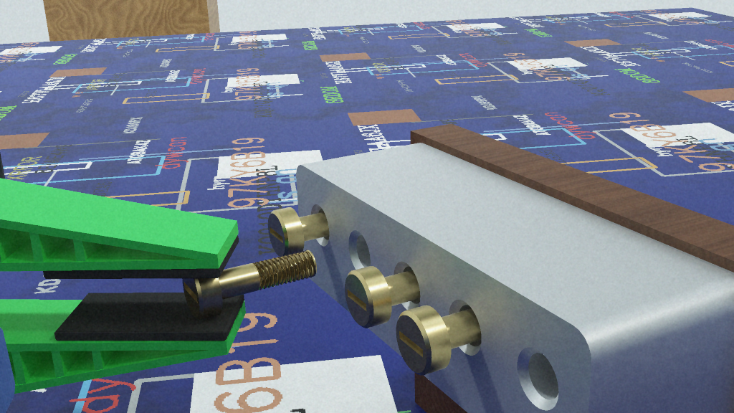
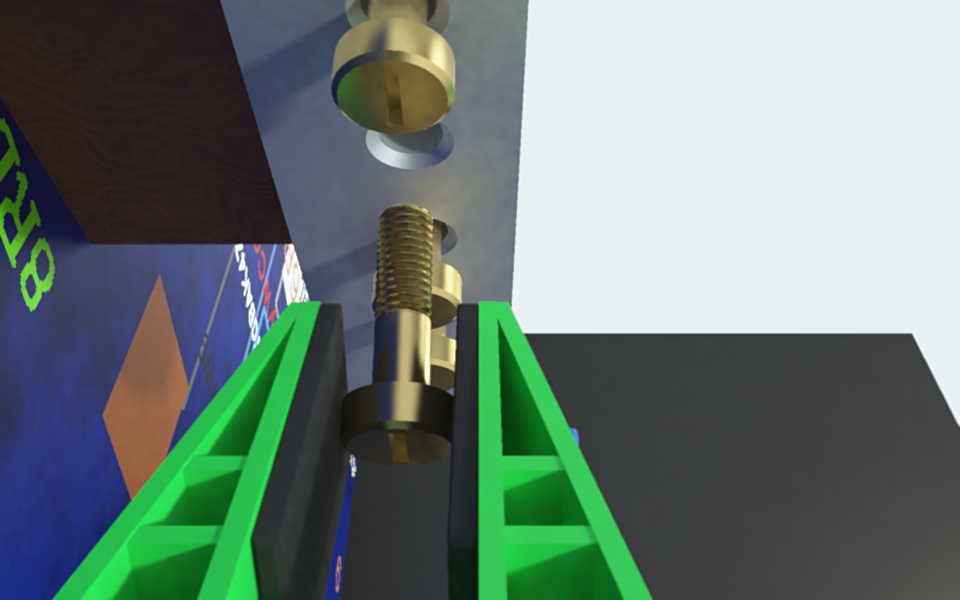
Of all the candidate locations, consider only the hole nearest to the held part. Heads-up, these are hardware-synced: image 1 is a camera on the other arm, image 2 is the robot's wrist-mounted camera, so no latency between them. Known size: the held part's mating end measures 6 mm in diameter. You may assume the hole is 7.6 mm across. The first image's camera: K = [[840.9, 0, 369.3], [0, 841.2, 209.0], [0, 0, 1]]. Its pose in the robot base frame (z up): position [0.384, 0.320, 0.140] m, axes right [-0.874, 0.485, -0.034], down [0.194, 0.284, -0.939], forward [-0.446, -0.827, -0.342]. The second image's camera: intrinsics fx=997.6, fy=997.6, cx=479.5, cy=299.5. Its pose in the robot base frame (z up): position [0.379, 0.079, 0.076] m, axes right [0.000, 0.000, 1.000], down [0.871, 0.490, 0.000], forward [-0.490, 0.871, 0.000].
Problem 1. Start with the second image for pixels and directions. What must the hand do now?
Move the held part 0.8 mm away from the camera. Then guide it straight in.
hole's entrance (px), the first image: (359,253)
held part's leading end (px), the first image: (311,263)
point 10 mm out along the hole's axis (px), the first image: (317,263)
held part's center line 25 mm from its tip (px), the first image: (197,290)
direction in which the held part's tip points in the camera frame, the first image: [0.87, -0.19, 0.46]
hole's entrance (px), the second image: (410,142)
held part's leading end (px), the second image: (405,217)
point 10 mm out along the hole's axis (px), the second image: (406,213)
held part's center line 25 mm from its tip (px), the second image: (399,433)
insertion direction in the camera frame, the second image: [0.00, -0.87, 0.50]
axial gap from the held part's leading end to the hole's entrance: 11.1 mm
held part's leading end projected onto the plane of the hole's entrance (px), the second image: (409,137)
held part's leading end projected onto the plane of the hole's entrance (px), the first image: (357,252)
